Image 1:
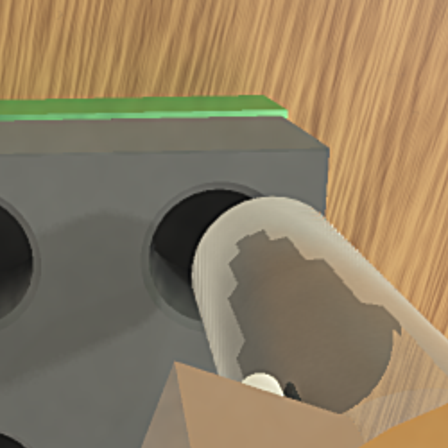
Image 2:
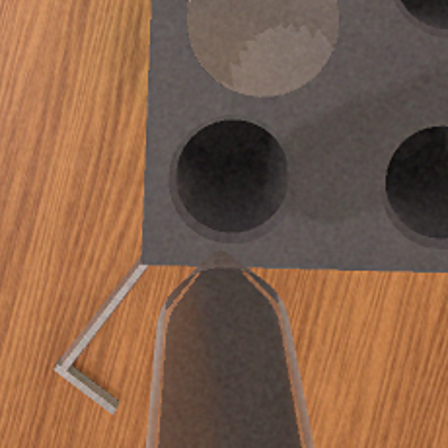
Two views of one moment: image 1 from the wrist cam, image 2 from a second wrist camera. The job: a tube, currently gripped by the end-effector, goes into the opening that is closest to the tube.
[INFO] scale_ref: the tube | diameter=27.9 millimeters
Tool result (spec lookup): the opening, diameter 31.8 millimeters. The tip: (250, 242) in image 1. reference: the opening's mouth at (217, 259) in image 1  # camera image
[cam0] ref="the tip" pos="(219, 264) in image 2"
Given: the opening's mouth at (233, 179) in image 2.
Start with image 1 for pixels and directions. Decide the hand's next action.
Move the tube 4 mm to the left and 10 mm toward the bottom of the picture. Then slide it straight in.
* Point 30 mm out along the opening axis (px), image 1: (231, 294)
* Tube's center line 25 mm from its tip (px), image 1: (268, 273)
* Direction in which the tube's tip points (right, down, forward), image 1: [0.00, -0.40, 0.92]
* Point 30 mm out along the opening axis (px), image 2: (239, 237)
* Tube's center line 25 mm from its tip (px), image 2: (223, 334)
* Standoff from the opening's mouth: 25 mm
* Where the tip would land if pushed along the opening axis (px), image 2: (217, 213)
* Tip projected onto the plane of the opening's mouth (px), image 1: (235, 218)

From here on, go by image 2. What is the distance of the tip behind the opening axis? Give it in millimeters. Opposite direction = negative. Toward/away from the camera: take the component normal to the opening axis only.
9
